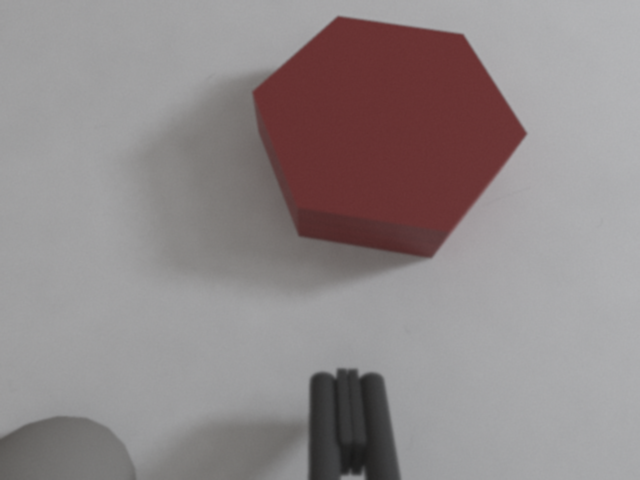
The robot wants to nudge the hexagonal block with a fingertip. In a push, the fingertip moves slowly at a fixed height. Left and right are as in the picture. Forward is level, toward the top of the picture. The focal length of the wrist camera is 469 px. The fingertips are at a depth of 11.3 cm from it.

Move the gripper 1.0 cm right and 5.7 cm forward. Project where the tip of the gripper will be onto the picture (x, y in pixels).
(375, 176)

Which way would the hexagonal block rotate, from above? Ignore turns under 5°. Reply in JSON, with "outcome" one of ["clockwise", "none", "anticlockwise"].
{"outcome": "none"}

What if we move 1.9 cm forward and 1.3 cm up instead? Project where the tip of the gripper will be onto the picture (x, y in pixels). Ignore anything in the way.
(348, 292)
